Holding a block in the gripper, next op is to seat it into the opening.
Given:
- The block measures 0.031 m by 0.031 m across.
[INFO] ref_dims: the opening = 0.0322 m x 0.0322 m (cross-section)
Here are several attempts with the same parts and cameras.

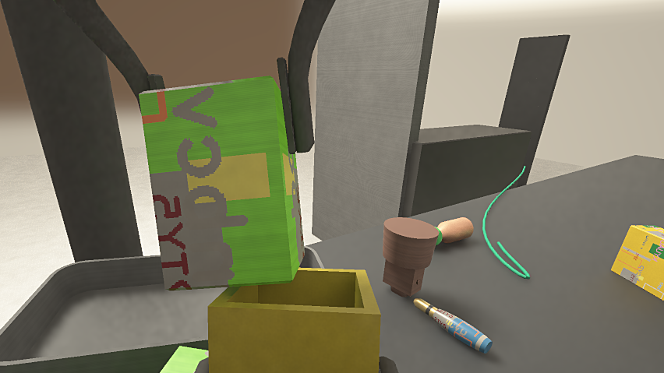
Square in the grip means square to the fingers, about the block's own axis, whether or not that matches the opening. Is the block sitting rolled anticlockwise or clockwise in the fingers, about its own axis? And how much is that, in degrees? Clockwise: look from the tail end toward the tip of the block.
0°

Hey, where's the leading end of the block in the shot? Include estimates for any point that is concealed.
(245, 271)

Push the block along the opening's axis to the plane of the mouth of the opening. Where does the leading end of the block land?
(245, 282)

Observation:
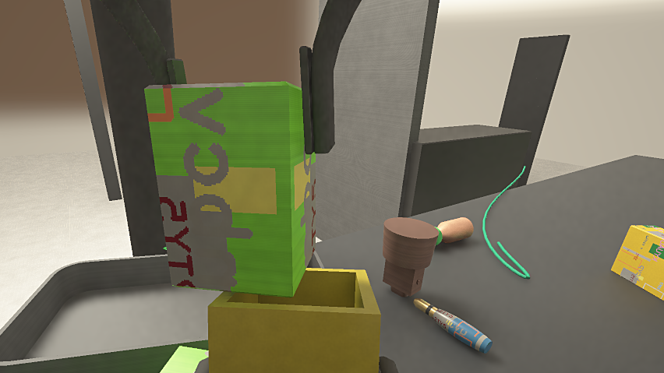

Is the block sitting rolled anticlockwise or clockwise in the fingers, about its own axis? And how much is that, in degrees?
3° anticlockwise

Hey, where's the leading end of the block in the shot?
(252, 267)

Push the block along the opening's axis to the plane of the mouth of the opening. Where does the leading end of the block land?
(252, 281)

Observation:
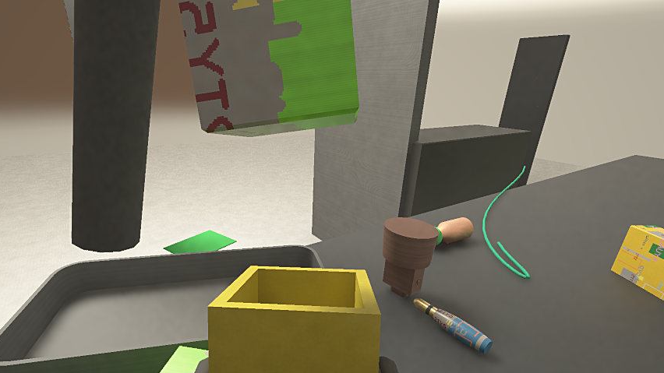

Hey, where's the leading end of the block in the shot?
(291, 127)

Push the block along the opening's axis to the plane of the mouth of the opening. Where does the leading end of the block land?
(290, 296)

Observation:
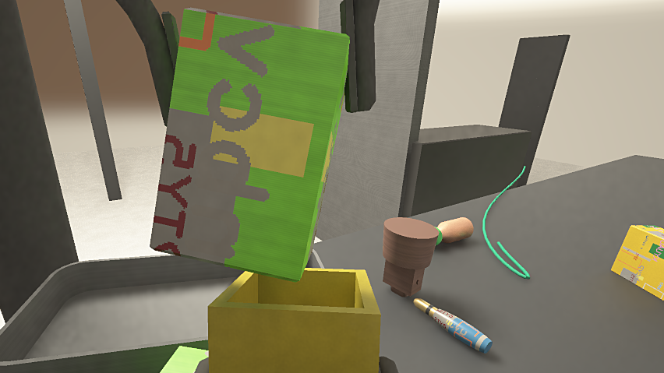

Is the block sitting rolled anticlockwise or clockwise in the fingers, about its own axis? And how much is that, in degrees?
13° clockwise

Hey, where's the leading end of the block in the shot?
(244, 252)

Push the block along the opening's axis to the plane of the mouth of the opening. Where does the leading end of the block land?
(244, 296)

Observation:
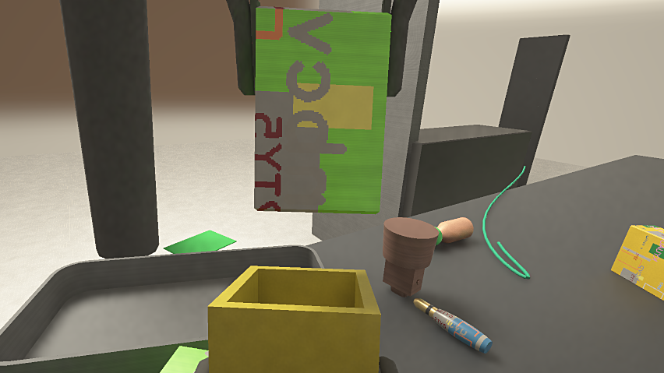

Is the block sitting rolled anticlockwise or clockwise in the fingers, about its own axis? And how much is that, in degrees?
7° anticlockwise

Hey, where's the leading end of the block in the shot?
(313, 207)

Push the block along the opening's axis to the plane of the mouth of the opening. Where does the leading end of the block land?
(312, 278)

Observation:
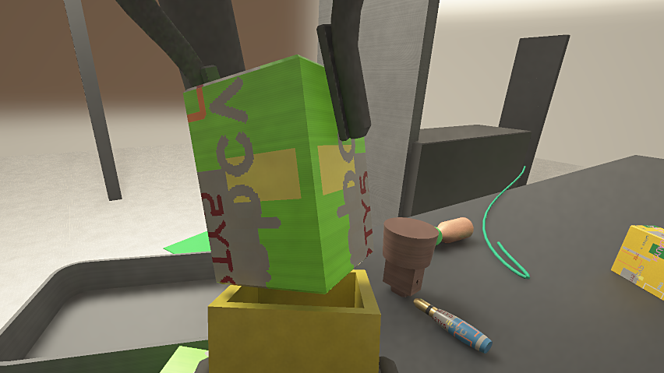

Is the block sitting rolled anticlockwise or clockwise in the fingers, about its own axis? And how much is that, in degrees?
0°

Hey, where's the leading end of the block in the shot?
(300, 268)

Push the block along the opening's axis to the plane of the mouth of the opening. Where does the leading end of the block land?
(300, 288)

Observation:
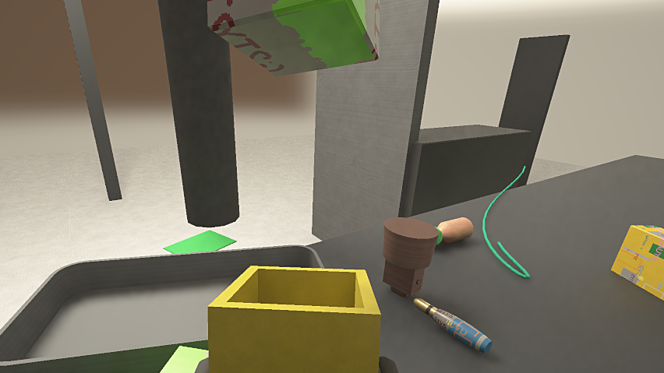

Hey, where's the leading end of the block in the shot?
(302, 47)

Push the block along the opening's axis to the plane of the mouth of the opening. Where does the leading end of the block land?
(299, 291)

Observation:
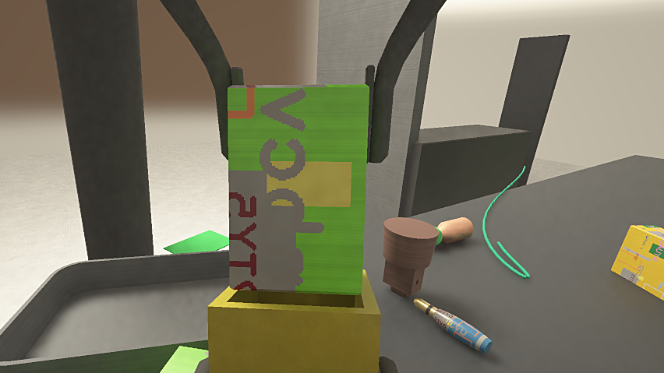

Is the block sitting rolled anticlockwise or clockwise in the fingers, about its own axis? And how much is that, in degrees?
0°

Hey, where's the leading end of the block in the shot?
(301, 275)

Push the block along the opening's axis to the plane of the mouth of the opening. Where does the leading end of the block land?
(301, 284)
